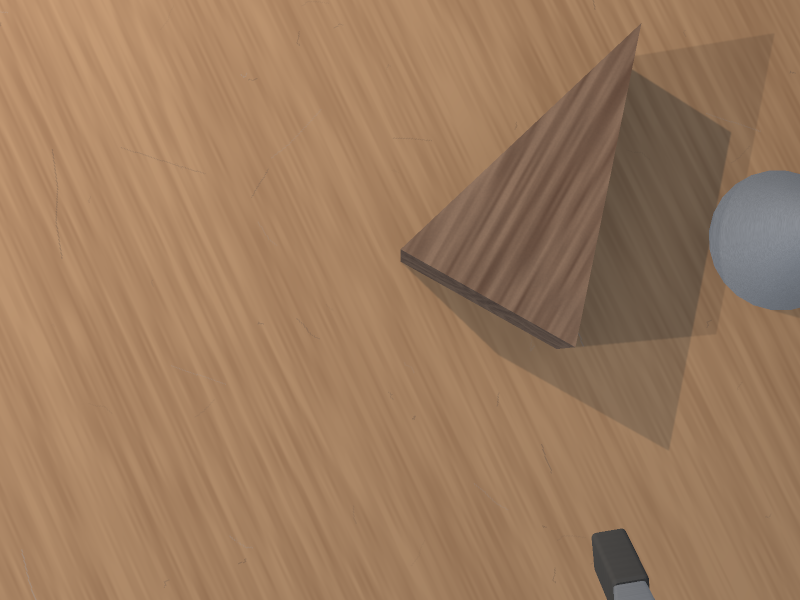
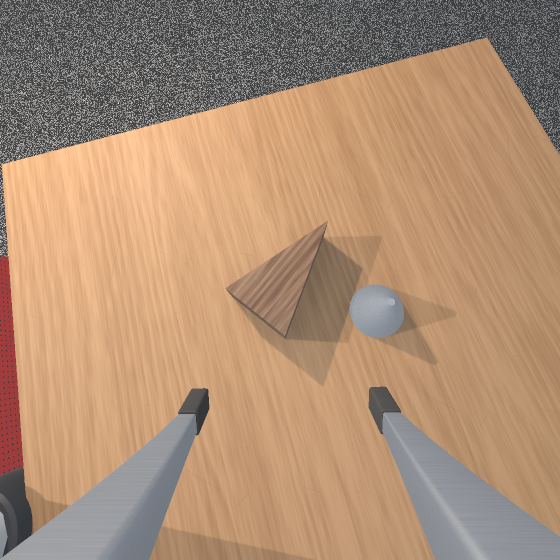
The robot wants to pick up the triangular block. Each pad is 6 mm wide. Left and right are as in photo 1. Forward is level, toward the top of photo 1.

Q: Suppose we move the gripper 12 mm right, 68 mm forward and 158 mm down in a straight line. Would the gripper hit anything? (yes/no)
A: no
